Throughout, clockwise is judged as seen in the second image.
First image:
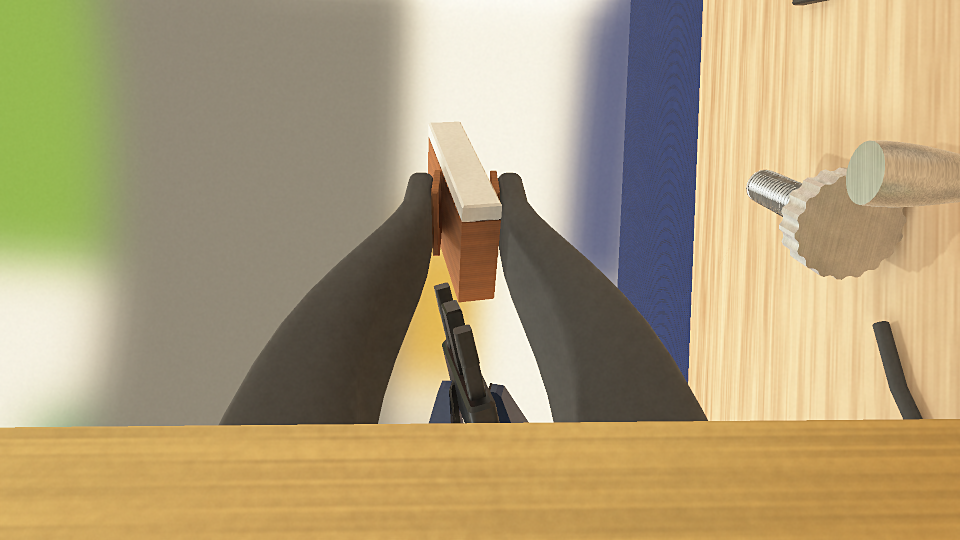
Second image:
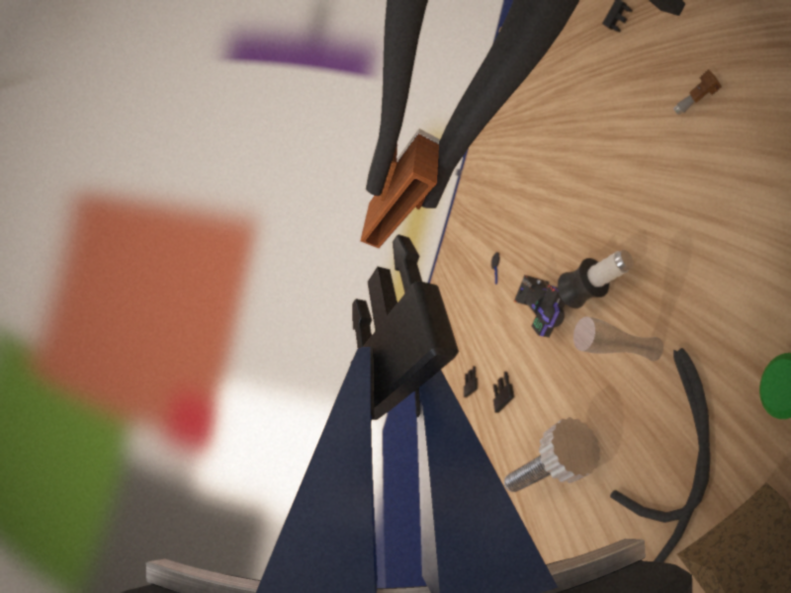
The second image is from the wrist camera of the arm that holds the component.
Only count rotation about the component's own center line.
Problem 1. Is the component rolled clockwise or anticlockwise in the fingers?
Clockwise
